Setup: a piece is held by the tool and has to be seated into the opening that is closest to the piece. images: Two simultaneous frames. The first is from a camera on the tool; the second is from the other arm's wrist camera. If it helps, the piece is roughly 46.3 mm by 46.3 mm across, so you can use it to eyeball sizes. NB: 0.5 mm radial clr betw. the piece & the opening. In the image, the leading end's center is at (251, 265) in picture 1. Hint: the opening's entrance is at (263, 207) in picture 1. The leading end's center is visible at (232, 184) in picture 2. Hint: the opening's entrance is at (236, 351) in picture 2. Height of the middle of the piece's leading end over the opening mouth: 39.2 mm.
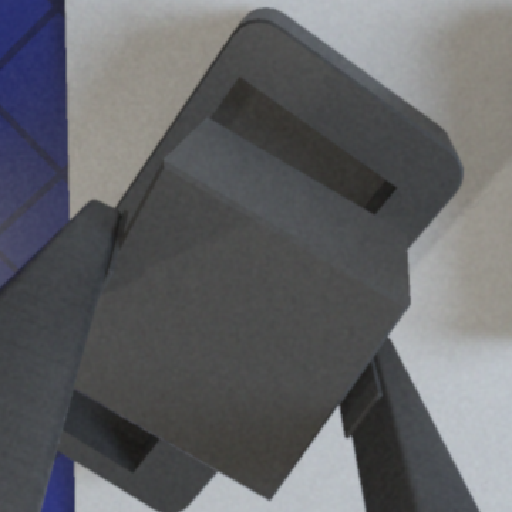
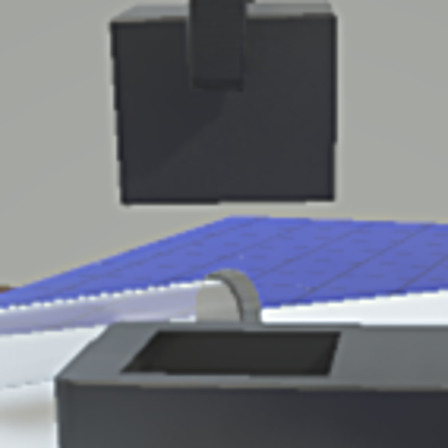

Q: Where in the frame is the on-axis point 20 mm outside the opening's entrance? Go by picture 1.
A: (257, 235)
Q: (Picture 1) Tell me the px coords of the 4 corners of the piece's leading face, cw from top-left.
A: (209, 121), (401, 233), (290, 396), (114, 295)
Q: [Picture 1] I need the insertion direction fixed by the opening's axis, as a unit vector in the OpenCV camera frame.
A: [0.11, -0.38, 0.92]
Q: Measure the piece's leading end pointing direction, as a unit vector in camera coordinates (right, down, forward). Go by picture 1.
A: [0.17, -0.33, 0.93]
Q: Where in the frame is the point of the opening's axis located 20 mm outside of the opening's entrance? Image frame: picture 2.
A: (235, 268)
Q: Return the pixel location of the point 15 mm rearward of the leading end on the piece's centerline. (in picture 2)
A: (230, 117)
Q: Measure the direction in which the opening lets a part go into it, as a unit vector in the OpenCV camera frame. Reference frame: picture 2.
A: [0.01, 0.95, 0.32]
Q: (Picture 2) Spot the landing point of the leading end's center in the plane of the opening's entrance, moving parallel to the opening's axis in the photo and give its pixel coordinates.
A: (234, 351)
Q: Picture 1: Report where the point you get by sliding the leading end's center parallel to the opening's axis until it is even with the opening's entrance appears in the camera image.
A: (264, 205)
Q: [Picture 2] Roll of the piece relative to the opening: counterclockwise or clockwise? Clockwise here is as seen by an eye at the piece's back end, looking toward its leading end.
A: counterclockwise
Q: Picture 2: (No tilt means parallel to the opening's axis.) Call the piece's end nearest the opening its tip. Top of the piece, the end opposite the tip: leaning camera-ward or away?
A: Camera-ward
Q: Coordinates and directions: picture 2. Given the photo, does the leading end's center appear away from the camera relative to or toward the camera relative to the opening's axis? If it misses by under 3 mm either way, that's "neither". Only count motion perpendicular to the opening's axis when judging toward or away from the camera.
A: neither
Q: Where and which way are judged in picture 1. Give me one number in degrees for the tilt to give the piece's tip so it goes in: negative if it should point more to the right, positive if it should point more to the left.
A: +4°
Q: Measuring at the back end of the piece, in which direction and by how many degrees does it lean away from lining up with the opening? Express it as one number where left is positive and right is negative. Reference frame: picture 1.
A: +4°
